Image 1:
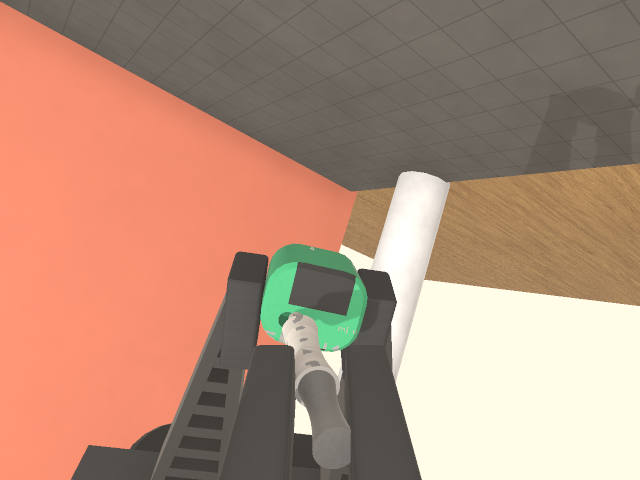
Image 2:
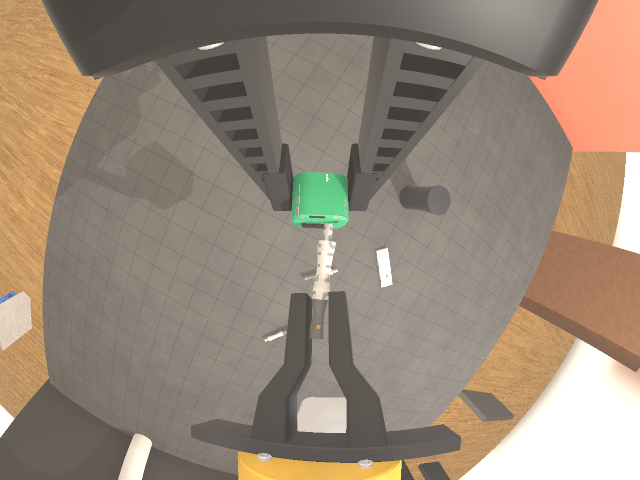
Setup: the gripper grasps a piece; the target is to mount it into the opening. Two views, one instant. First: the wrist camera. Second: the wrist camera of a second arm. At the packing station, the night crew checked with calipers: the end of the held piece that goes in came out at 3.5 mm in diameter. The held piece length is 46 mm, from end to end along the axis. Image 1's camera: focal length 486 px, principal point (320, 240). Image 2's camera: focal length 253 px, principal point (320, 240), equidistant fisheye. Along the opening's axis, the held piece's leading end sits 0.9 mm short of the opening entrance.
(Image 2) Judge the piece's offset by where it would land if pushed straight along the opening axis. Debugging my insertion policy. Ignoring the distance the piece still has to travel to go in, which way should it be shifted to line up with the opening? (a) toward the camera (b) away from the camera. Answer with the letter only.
a

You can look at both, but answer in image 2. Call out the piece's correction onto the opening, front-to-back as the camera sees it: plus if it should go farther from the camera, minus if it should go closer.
-0.8 mm

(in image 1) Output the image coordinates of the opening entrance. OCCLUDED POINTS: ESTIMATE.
(287, 320)

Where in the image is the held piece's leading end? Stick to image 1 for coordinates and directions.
(295, 319)

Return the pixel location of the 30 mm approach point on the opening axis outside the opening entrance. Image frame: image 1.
(287, 389)

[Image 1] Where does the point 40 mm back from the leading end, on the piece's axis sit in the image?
(328, 423)

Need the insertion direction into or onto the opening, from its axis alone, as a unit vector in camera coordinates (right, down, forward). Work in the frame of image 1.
[-0.07, -0.22, 0.97]

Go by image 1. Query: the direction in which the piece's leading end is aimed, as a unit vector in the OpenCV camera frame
[-0.16, -0.22, 0.96]

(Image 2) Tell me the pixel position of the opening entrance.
(333, 222)

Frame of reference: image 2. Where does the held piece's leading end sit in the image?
(328, 224)

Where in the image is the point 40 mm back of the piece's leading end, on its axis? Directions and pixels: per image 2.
(317, 323)

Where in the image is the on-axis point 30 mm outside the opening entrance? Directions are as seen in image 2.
(332, 297)

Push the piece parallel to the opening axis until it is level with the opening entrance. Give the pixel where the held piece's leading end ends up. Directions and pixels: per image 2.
(328, 222)

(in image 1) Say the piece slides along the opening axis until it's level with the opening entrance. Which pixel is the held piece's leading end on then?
(295, 317)
